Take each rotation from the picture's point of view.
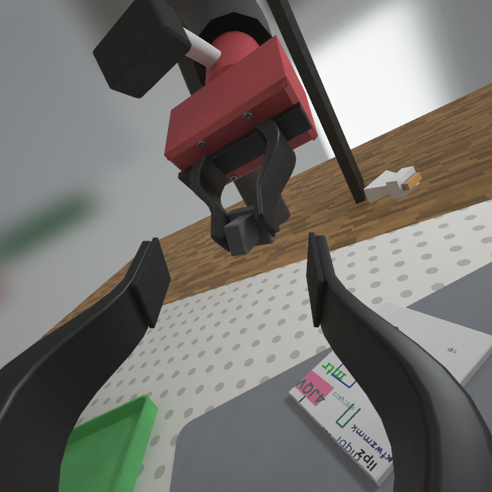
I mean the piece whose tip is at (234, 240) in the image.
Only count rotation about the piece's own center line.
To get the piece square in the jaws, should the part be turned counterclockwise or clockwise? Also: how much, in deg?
Counterclockwise, 13 degrees
